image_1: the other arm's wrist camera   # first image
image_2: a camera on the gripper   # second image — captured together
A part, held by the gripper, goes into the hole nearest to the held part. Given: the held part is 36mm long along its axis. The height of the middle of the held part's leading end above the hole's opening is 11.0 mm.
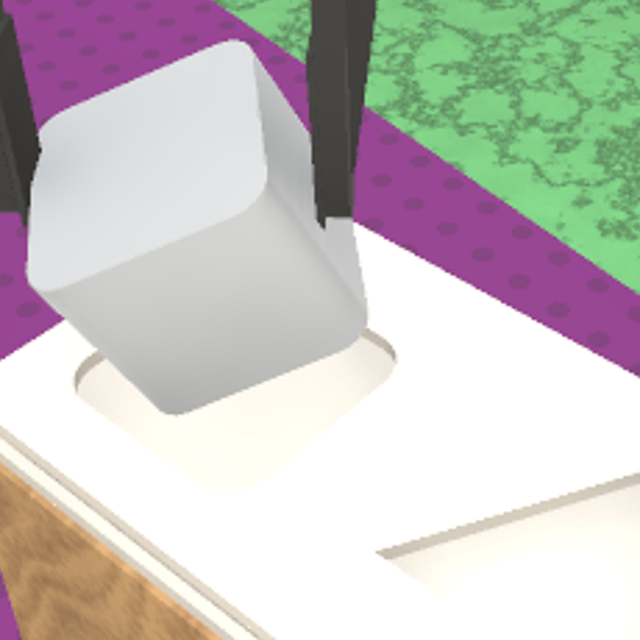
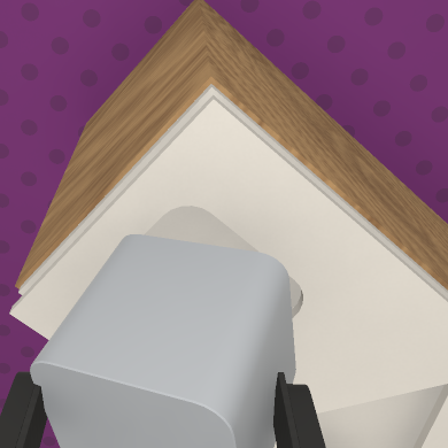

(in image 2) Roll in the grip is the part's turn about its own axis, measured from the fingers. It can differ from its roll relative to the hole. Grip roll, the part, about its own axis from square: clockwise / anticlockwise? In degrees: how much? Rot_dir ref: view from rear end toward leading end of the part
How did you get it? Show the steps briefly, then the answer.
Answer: Across its leading end, its midline runs from (132, 293) to (293, 325)
Square in the fingers, that would run from (130, 281) to (292, 338)
So it's rolled about 12° anticlockwise
Final answer: anticlockwise, 12°
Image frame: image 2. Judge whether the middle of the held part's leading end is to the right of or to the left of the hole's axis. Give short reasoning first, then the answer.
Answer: Leading end at (207, 308), hole at (192, 303)
Gap along the axis ≈ 11.0 mm
Pushed straight in, it lands at (206, 280)
Its miss has a component of 14.6 px to the right
Scale that way ≈ 4.1 px/mm
Offset = 14.6 / 4.1 = 3.6 mm
Final answer: right
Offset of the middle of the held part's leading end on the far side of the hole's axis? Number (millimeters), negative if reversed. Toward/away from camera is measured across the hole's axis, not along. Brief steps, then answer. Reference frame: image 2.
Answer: Image 2: leading end at (207, 308), hole at (192, 303)
Image 1: leading end at (254, 292), hole at (237, 367)
Let g be the gap along the axis, d the offset away from image 2's camera, and s the offset to the right in image 2
s ≈ 3.6 mm
In image 2 it looks 1.3 mm out along the axis: 0.6 g + 0.8 d - 0.02 s = 1.3
In image 1 it looks 12.1 mm out along the axis: 0.72 g - 0.69 d - 0.09 s = 12.1
Solving: g = 11.0 mm, d = -6.5 mm
Final answer: -6.5
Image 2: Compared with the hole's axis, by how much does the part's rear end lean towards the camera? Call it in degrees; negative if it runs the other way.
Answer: -10
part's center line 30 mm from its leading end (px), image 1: (163, 183)
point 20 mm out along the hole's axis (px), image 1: (226, 279)
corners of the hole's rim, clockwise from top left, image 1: (53, 379), (242, 253), (415, 356), (230, 508)
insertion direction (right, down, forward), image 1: [-0.03, 0.79, 0.61]
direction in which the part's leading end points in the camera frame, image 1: [0.33, 0.61, 0.72]
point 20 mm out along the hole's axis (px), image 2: (193, 360)
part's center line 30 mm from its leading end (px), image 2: (152, 423)
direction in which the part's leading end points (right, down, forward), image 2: [0.39, -0.52, 0.76]
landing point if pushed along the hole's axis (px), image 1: (259, 340)
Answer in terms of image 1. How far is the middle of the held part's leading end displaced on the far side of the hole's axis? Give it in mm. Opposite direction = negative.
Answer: 6.1
